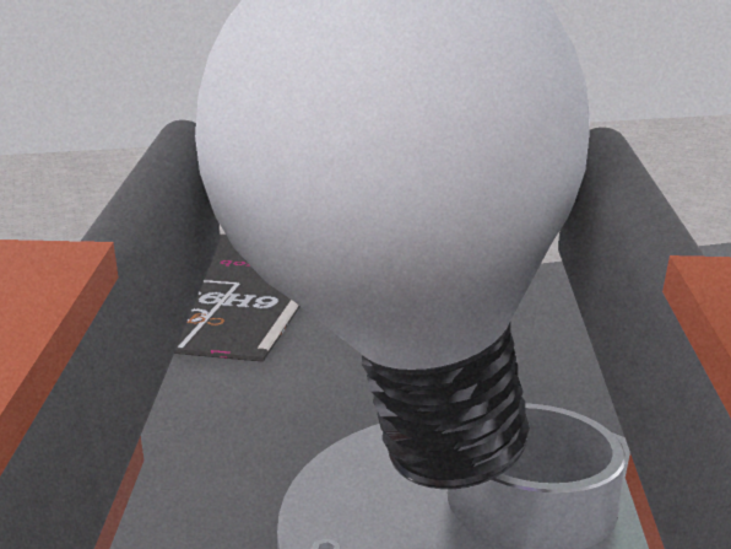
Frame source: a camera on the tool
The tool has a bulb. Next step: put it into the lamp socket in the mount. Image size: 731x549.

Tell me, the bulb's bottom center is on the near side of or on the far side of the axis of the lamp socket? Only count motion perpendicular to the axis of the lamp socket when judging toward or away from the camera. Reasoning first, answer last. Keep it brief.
Bottom at [457, 442], lamp socket at [536, 442]
Gap along the axis ≈ 3.5 mm
Pushed straight in, it lands at [456, 459]
Its miss has a component of 25.4 px to the near side
Scale that way ≈ 2.8 px/mm
Offset = 25.4 / 2.8 = 9.1 mm
Answer: near side
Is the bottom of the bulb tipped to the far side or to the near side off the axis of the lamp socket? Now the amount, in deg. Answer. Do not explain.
12° to the far side
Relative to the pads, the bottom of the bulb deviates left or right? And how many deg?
13° right
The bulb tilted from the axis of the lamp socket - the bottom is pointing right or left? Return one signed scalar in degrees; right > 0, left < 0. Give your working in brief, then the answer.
Bottom at [457, 442]
50 mm back along its center line: [402, 189]
If it were straight, that would be at [474, 165]
The difference has a component of 65.1 px left
At about 6.48 px/mm, that's 65.1 / 6.48 = 10.0 mm
Its upper end leans asin(10.0 / 50) = 12° that way, so its bottom points right
Answer: 12
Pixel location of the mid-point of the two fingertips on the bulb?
[388, 196]
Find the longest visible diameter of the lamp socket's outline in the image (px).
150
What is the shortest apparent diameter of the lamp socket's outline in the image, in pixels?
73
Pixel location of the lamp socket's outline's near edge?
[536, 482]
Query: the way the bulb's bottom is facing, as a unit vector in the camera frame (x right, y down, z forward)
[0.23, 0.84, 0.49]
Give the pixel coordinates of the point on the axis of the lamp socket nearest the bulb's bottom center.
[538, 426]
